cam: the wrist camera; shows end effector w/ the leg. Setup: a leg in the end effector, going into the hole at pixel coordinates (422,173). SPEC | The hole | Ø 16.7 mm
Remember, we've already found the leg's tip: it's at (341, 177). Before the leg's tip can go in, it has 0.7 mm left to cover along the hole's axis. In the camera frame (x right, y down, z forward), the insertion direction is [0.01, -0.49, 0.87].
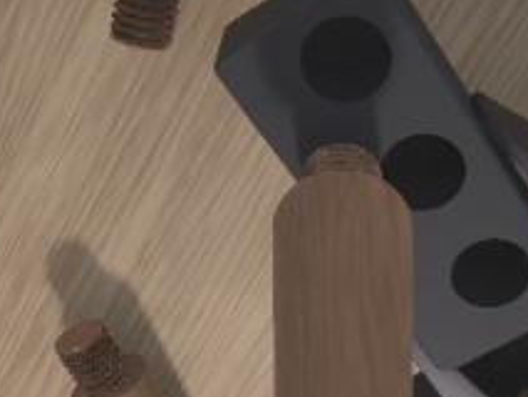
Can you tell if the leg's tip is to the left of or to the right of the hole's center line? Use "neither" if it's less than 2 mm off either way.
Left

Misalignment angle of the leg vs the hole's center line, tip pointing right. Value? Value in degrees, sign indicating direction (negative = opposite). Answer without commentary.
1

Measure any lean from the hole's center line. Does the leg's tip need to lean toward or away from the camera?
It needs to lean away from the camera.

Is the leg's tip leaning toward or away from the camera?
It's leaning toward the camera.
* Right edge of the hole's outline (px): (466, 168)
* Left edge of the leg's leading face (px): (304, 180)
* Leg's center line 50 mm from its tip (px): (343, 348)
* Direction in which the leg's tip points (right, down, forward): [0.01, -0.55, 0.83]
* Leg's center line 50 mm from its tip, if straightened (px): (343, 328)
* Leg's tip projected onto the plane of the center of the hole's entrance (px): (341, 175)
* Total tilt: 4 deg
